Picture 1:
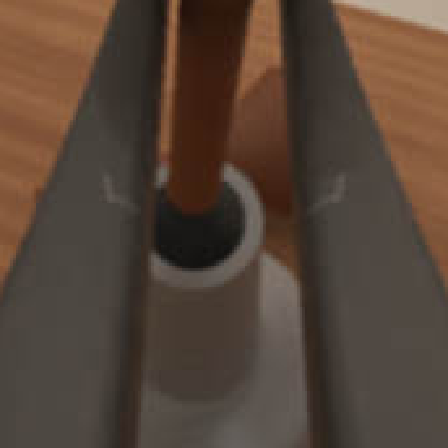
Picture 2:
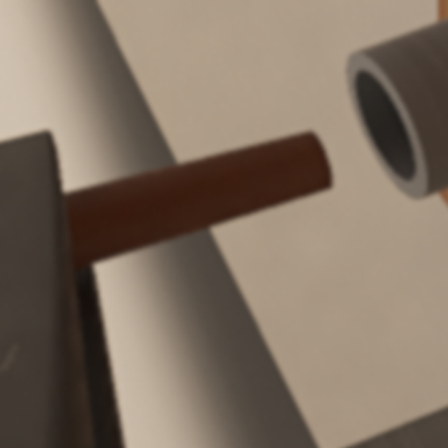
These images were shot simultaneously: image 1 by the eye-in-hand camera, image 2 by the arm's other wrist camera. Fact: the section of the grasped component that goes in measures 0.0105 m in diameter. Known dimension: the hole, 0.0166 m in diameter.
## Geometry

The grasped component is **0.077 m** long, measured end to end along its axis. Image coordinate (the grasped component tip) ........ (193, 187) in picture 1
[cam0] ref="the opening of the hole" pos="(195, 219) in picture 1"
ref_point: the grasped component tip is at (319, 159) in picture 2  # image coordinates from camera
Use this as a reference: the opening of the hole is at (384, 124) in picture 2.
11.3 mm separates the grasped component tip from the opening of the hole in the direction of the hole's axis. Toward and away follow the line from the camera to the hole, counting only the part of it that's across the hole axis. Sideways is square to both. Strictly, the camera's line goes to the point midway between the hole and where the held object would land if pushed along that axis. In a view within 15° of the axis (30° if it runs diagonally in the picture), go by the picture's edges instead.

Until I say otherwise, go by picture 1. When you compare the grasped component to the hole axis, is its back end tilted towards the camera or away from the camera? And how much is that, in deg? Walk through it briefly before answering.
If it were straight, the grasped component would be seen about 34° from end-on
It's seen about 34° from end-on
Its back end leans 34 - 34 = 0°
=> 0°
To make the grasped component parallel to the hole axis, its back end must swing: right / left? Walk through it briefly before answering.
Tip at (193, 187)
30 mm back along its center line: (209, 53)
If it were straight, that would be at (191, 53)
The difference has a component of 18.4 px right
At about 7.01 px/mm, that's 18.4 / 7.01 = 2.6 mm
Its back end leans asin(2.6 / 30) = 5° that way, so its tip points left
=> Left
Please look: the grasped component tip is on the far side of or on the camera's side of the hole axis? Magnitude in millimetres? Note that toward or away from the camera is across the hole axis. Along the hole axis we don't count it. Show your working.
Picture 1: tip at (193, 187), hole at (195, 219)
Picture 2: tip at (319, 159), hole at (384, 124)
Let g be the gap along the axis, d the offset away from picture 1's camera, and s the offset to the right in picture 1
s ≈ -0.2 mm
In picture 1 it looks 4.2 mm out along the axis: 0.54 g + 0.84 d = 4.2
In picture 2 it looks 10.2 mm out along the axis: 0.95 g + 0.27 d - 0.17 s = 10.2
Solving: g = 11.4 mm, d = -2.3 mm
=> 2.3 mm to the camera's side
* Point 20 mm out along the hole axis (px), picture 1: (193, 137)
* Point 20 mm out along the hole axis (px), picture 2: (256, 172)
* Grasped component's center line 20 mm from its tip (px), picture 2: (185, 197)
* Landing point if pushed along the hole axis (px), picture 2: (392, 132)
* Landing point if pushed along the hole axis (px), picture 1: (194, 233)
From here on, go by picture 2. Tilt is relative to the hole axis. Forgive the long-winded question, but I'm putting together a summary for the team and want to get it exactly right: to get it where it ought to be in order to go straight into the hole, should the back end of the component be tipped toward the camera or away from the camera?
Away
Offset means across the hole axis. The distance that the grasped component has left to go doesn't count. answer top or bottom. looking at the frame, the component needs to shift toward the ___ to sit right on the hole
top
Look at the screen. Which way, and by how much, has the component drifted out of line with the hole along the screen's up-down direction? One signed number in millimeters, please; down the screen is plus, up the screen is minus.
+1.4 mm
